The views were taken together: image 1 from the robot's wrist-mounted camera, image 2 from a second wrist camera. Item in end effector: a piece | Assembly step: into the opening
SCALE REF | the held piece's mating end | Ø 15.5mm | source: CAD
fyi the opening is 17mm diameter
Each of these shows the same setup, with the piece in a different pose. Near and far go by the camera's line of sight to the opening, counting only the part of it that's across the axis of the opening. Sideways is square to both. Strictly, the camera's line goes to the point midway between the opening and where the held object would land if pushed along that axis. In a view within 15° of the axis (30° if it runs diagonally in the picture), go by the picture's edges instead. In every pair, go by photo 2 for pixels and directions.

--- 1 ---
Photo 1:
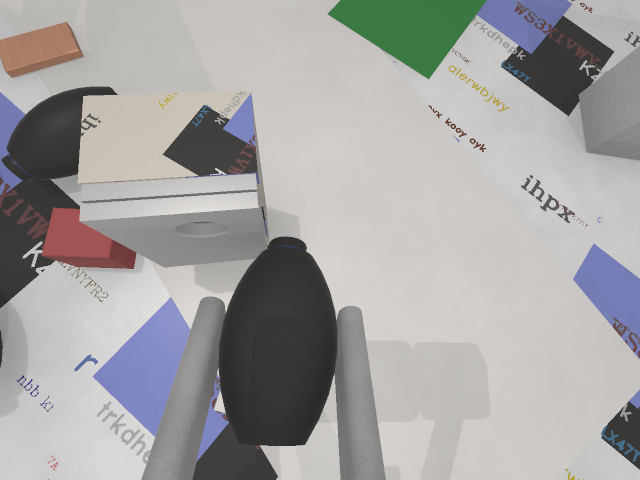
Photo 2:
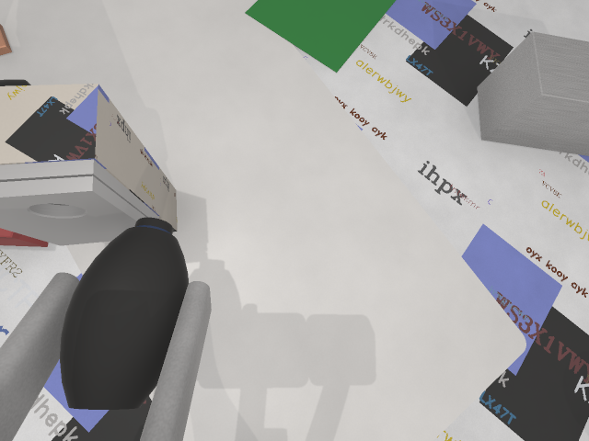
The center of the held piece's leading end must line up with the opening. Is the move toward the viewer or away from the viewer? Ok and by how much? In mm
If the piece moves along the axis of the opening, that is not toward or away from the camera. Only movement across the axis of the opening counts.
Toward, 3.7 mm

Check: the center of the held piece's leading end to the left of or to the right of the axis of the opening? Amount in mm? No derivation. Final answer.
Right, 34.1 mm

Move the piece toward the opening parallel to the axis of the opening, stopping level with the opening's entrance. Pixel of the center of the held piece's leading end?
[155, 217]

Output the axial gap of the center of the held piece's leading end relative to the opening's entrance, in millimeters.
3.8 mm

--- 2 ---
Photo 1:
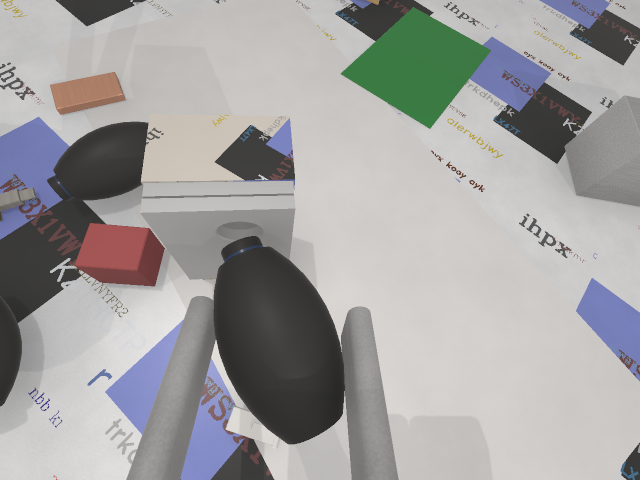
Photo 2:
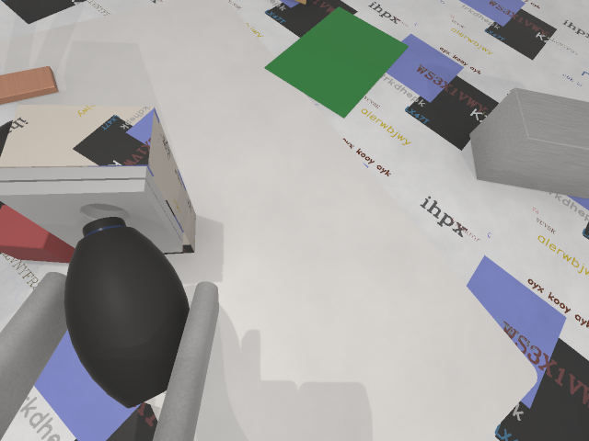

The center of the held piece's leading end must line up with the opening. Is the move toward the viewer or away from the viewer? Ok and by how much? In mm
0.0 mm

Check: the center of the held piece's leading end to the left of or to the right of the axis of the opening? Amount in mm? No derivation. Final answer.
0.0 mm

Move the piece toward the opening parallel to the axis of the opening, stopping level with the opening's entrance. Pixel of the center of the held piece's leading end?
[105, 213]

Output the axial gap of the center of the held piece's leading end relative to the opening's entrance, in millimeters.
5.2 mm

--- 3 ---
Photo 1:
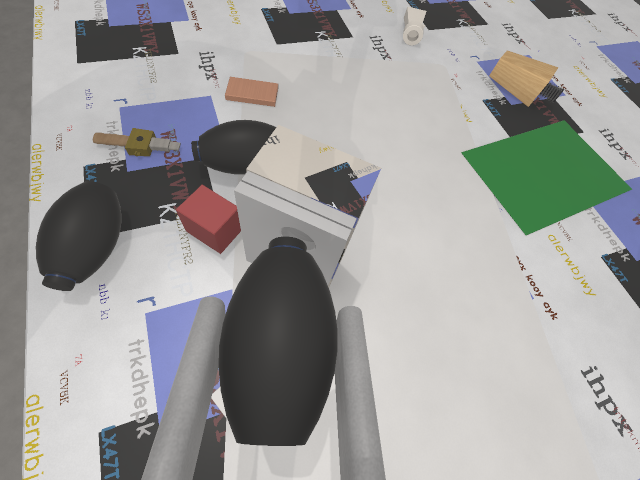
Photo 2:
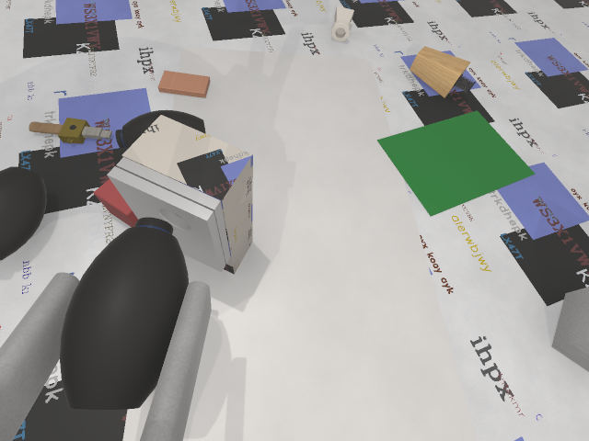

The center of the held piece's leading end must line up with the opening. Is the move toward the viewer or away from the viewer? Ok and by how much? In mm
Away, 9.8 mm

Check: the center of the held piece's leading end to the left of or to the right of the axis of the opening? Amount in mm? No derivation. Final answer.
Left, 5.5 mm

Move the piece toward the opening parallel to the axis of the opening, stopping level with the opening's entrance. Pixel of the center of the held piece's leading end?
[168, 208]

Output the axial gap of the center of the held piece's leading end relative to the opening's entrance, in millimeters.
9.6 mm
